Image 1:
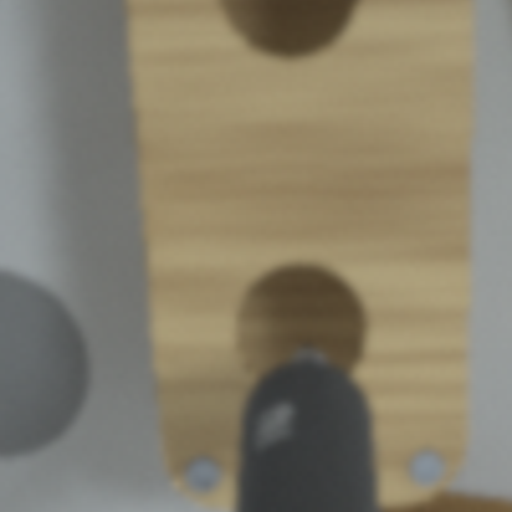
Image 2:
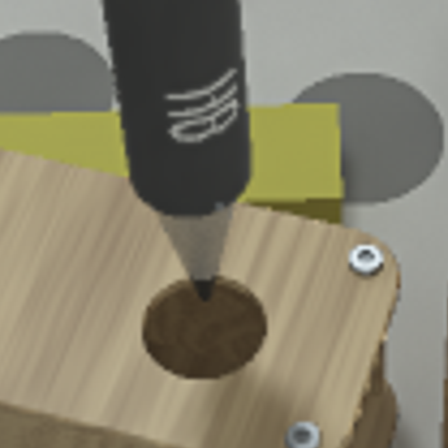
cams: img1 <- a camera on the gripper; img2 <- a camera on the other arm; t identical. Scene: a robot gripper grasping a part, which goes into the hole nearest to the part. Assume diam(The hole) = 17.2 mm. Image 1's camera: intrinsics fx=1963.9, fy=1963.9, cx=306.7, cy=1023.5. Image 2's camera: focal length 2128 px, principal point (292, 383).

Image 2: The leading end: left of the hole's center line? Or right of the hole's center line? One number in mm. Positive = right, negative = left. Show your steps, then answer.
Leading end at (205, 296), hole at (204, 326)
Gap along the axis ≈ 6.2 mm
Pushed straight in, it lands at (209, 322)
Its miss has a component of 5.2 px right
Scale that way ≈ 7.38 px/mm
Offset = 5.2 / 7.38 = 0.7 mm
Final answer: 0.7

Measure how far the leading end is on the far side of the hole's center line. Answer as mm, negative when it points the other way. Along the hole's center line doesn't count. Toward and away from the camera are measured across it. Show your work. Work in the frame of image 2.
Image 2: leading end at (205, 296), hole at (204, 326)
Image 1: leading end at (307, 350), hole at (301, 331)
Let g be the gap along the axis, d the offset away from image 2's camera, and s the offset to the right in image 2
s ≈ 0.7 mm
In image 2 it looks 3.9 mm out along the axis: 0.56 g + 0.83 d = 3.9
In image 1 it looks 0.8 mm across the axis (right is positive): 0.9 d + 0.45 s = 0.8
Solving: g = 6.2 mm, d = 0.5 mm
Final answer: 0.5
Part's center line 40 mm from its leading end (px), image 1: (307, 465)
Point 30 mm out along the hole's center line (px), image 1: (300, 410)
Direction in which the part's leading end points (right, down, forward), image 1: [0.00, -0.59, 0.81]
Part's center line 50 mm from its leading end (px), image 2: (176, 46)
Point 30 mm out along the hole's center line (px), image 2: (187, 191)
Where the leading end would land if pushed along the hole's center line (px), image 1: (307, 334)

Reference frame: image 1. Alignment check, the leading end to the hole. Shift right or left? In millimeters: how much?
Left, 0.8 mm
